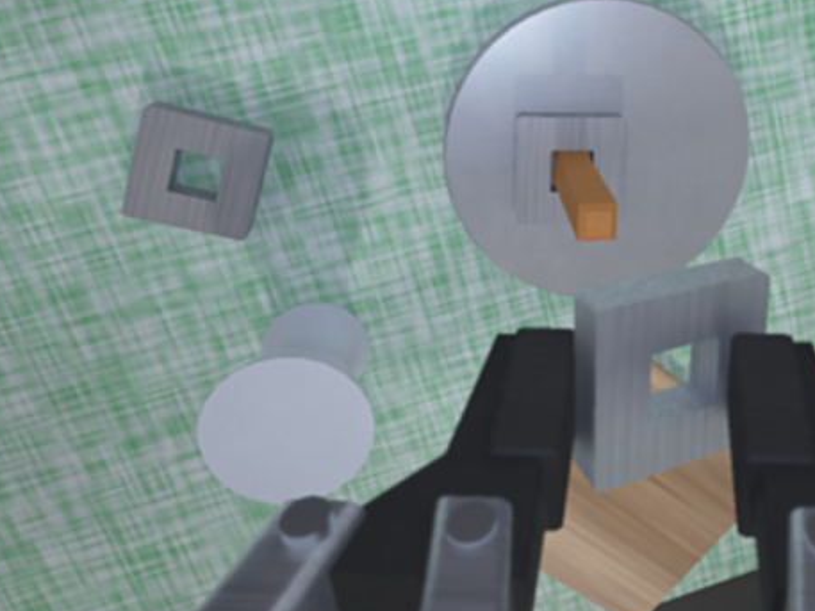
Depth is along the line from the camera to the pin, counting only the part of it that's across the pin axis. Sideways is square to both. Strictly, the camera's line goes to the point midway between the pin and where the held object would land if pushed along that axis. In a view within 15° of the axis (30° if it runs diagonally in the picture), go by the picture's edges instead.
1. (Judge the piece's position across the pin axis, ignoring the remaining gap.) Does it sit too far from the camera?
Yes.

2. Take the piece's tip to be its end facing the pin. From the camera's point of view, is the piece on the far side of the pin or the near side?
The far side

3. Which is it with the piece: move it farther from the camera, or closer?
Move it closer to the camera, 2.6 mm.

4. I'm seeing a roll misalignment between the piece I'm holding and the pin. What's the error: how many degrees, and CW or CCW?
2° CCW

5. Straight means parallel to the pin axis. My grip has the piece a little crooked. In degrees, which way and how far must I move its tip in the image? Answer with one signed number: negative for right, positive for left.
-15°

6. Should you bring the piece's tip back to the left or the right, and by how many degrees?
The right, 15°

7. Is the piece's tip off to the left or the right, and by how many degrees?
The left, 15°

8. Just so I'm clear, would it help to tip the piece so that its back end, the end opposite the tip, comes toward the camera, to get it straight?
Yes

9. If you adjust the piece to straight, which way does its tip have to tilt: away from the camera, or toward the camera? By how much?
Away from the camera, 9 degrees
